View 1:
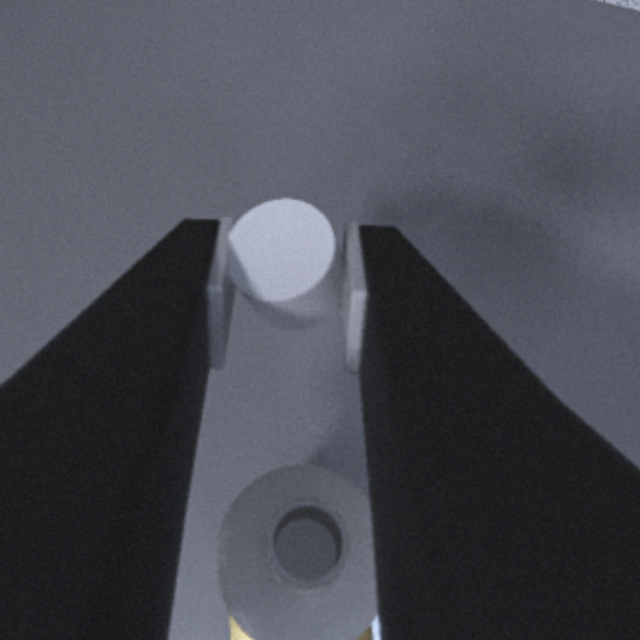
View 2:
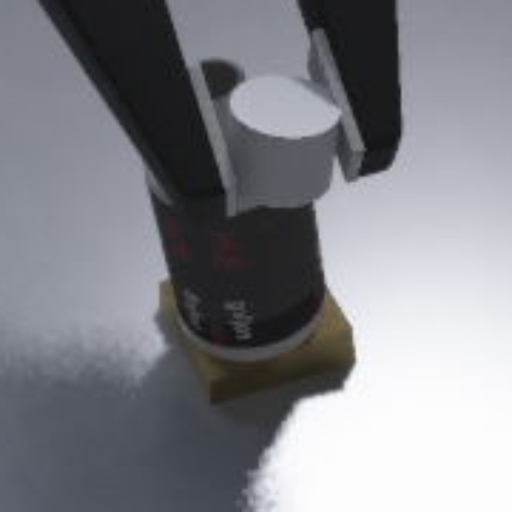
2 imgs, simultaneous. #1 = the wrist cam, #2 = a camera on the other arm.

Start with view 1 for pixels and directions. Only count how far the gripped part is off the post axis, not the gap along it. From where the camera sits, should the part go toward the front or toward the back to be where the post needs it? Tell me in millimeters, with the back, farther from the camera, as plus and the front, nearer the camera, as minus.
-40.7 mm

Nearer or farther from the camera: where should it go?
nearer

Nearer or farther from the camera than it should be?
farther

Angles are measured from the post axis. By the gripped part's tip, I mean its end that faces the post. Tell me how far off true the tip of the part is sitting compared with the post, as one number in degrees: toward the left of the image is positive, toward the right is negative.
-13°

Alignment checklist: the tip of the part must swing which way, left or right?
left

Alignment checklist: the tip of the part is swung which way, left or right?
right

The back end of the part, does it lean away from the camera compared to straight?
No

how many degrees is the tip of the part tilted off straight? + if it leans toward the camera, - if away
-5°

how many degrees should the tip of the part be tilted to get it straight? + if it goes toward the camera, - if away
+5°

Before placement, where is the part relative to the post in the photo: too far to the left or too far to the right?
It's too far to the left.

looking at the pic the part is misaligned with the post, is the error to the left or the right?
to the left

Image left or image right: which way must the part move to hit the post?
Image right
